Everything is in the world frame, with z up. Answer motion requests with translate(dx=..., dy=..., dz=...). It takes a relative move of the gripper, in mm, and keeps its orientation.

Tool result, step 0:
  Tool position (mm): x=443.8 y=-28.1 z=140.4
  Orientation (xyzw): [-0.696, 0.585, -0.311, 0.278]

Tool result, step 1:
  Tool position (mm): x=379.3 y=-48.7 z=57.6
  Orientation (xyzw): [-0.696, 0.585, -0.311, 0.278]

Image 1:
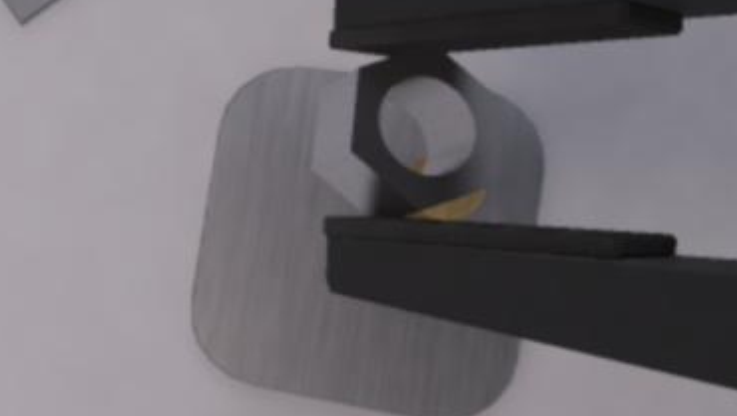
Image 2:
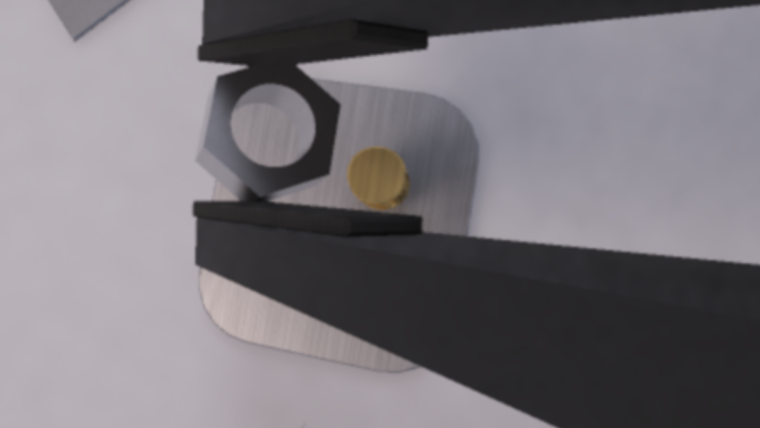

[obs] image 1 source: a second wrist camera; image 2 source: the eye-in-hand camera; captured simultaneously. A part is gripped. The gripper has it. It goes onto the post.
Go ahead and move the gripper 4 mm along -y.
translate(dx=0.0, dy=-4.0, dz=0.0)
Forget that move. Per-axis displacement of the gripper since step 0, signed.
x=-64.5 y=-20.6 z=-82.8
